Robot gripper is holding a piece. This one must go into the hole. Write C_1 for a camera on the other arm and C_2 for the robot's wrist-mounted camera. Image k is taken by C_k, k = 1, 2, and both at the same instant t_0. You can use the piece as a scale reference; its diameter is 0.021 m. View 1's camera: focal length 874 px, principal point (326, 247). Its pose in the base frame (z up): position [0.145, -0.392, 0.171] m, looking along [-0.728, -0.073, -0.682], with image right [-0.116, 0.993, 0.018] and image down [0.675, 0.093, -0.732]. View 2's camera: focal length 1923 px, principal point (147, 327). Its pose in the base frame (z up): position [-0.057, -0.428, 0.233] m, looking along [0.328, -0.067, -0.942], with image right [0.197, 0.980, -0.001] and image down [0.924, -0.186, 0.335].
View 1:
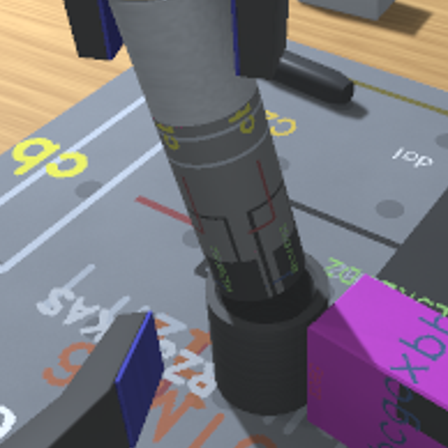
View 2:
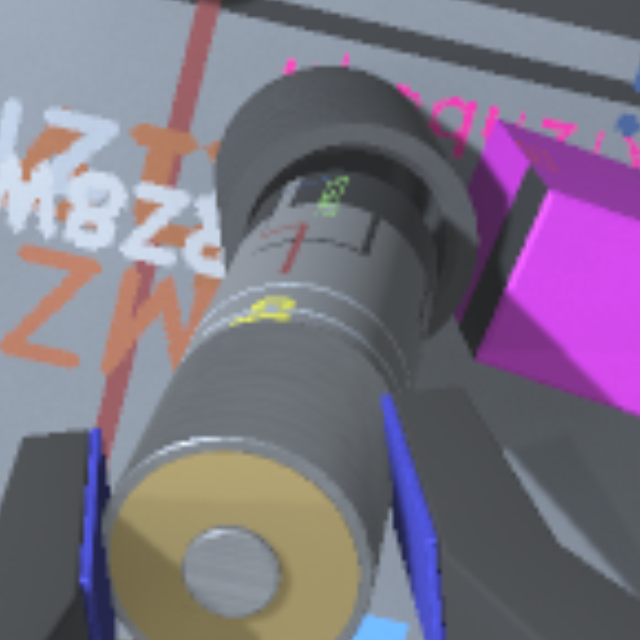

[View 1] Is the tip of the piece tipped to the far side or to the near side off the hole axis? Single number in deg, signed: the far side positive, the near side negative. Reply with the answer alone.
-3

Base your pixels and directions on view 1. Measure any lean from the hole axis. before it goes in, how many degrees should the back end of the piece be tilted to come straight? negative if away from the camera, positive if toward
+3°

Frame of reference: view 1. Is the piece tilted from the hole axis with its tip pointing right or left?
right

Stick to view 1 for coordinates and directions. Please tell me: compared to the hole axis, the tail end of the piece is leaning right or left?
left

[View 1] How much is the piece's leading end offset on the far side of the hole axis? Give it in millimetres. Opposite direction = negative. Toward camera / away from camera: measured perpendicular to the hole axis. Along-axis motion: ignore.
0

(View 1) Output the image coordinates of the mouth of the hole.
(267, 285)

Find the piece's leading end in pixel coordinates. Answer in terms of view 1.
(259, 269)

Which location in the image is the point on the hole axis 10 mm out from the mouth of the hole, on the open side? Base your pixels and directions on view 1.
(266, 253)

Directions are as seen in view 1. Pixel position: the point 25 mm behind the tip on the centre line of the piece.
(231, 180)

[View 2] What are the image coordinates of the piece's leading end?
(339, 263)

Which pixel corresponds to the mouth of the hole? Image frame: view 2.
(350, 248)

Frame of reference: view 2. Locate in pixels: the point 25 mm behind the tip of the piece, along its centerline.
(310, 347)

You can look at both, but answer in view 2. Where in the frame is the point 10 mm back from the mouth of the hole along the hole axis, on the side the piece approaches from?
(359, 276)

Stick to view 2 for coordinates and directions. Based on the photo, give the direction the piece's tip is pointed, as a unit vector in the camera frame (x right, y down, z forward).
[0.21, -0.35, 0.91]

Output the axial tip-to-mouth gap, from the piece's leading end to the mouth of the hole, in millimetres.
5

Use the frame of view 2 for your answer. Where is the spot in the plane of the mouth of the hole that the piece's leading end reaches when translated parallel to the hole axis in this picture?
(335, 249)

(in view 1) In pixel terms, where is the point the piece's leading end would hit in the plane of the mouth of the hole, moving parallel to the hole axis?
(260, 284)

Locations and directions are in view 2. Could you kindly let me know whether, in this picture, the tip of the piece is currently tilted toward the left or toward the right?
The tip is tilted toward the right.

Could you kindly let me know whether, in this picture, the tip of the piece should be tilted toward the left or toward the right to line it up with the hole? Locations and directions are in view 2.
The tip should be tilted toward the left.
